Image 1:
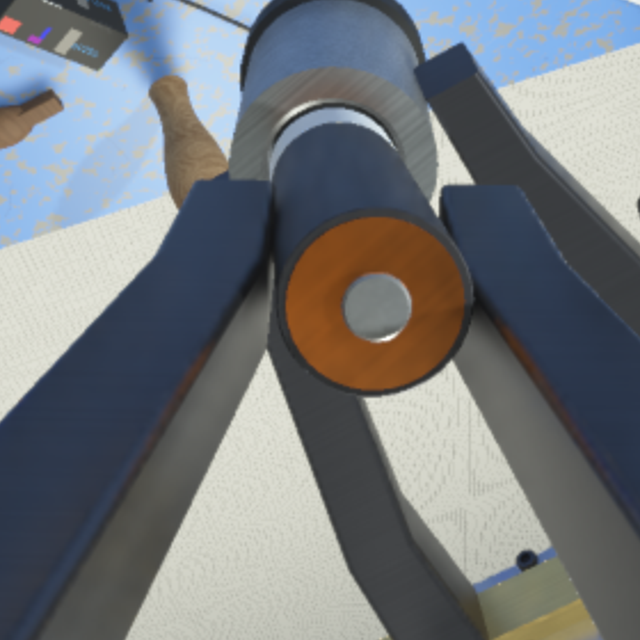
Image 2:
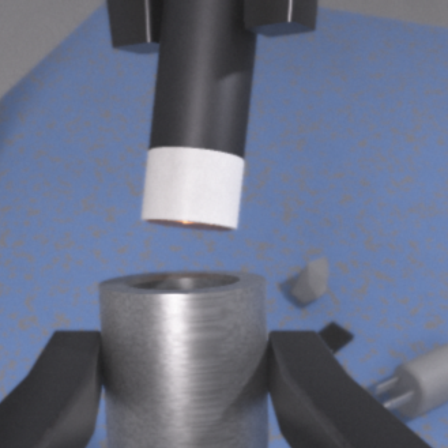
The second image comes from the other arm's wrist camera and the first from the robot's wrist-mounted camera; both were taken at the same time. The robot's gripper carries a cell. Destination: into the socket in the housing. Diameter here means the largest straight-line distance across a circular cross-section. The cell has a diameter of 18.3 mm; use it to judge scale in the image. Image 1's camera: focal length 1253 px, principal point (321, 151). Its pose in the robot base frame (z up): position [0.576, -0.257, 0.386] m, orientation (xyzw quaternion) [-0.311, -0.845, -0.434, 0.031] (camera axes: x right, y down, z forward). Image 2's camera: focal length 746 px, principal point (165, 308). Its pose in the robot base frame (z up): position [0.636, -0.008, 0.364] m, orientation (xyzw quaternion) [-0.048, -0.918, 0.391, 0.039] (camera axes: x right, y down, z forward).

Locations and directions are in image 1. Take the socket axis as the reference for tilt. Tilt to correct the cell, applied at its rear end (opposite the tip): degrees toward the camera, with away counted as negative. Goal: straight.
-11°
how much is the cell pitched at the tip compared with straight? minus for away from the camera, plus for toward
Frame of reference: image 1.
-11°
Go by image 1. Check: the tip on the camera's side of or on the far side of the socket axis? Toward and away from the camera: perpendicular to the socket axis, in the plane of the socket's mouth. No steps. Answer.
camera's side
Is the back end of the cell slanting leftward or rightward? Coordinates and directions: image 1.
It slants rightward.
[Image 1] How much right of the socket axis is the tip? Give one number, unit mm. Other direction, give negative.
0.0
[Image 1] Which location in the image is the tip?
(333, 171)
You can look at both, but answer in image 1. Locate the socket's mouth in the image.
(333, 167)
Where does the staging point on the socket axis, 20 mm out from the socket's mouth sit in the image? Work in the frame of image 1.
(333, 220)
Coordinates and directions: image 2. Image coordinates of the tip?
(188, 226)
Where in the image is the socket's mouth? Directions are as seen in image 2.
(181, 280)
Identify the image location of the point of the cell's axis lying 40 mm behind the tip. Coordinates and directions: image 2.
(211, 14)
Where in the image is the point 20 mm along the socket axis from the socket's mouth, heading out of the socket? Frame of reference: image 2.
(178, 173)
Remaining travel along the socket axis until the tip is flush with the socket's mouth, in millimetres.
10.1 mm
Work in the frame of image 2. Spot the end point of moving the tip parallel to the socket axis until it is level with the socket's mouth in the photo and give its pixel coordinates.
(190, 278)
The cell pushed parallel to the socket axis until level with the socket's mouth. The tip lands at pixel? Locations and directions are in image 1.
(333, 146)
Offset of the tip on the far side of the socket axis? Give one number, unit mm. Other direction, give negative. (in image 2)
2.9
